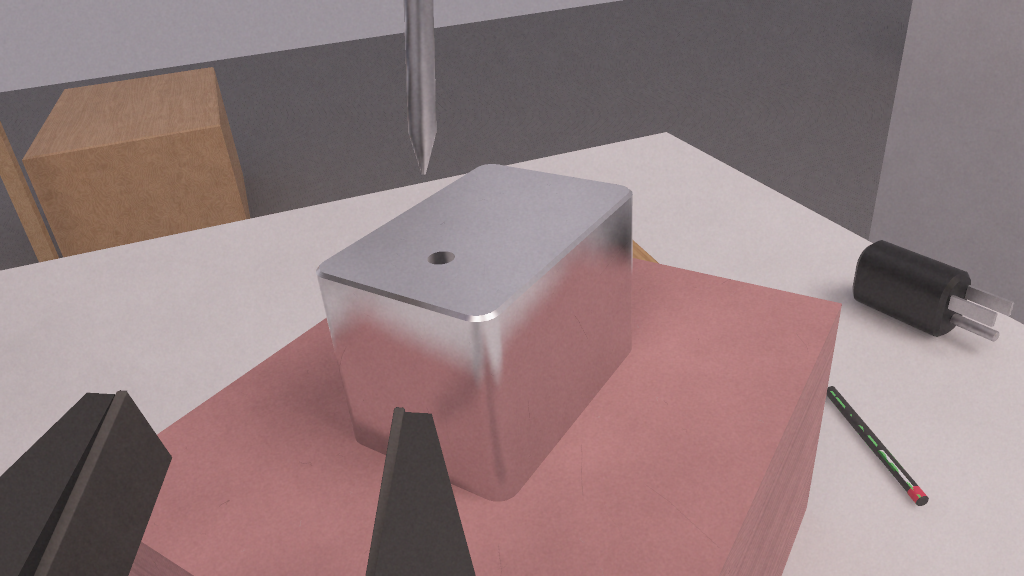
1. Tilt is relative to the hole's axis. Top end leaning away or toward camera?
away

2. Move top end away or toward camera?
toward

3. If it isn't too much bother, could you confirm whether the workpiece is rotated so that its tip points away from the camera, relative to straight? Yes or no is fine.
No

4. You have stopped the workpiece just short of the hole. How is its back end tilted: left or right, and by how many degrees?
Right, 6°

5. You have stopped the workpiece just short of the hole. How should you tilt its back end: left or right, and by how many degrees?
Left, 6°

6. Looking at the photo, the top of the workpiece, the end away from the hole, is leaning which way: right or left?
right

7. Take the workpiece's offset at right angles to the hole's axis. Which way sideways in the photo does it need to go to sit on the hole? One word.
right
